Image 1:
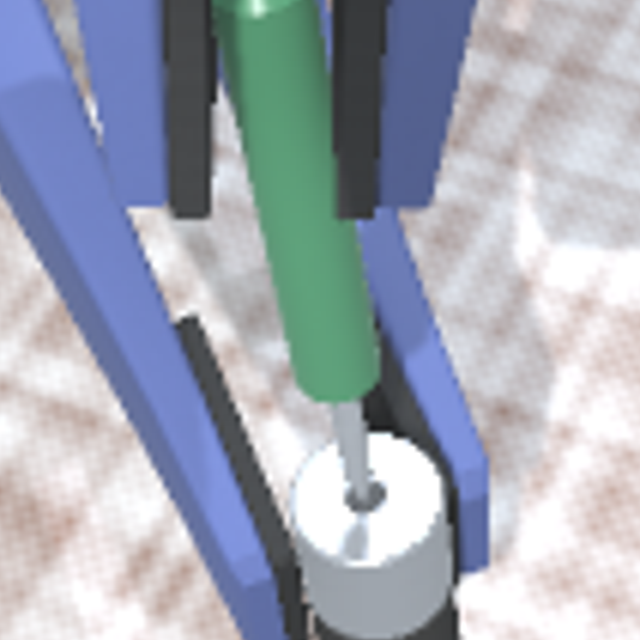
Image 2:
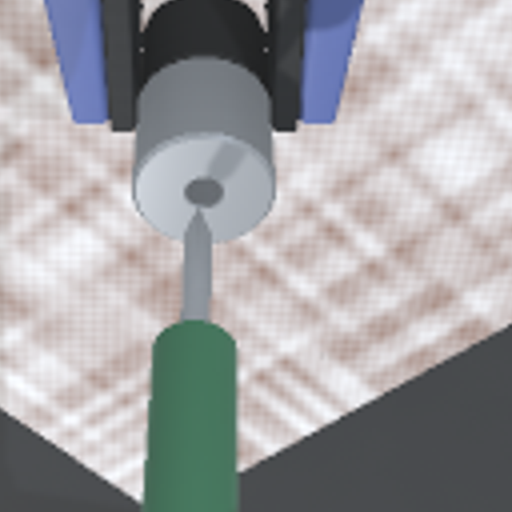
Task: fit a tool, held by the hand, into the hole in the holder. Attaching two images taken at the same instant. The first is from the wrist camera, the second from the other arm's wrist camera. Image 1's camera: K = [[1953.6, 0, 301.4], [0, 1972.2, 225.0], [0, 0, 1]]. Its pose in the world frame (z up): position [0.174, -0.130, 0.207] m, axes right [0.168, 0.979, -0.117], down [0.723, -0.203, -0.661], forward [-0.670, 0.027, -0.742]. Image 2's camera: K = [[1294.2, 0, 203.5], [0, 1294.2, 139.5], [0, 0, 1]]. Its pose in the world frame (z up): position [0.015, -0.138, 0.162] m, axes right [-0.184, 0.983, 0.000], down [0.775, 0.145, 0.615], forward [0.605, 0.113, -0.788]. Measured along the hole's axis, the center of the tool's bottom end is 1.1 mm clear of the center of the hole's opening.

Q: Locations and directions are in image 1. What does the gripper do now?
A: Shift the tool 1.1 mm further from the camera. Then slide it straight in.
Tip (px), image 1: [363, 499]
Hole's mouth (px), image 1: [365, 495]
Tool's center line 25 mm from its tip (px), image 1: [322, 293]
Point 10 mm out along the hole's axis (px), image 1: [353, 421]
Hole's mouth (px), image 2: [204, 193]
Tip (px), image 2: [198, 209]
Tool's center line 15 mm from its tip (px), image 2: [195, 335]
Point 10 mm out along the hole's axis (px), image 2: [204, 274]
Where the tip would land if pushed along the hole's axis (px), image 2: [198, 201]
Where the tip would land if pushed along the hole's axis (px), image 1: [364, 507]
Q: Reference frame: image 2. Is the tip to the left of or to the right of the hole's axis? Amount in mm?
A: Left, 0.4 mm
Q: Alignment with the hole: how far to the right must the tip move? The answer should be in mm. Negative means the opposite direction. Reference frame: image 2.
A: +0.4
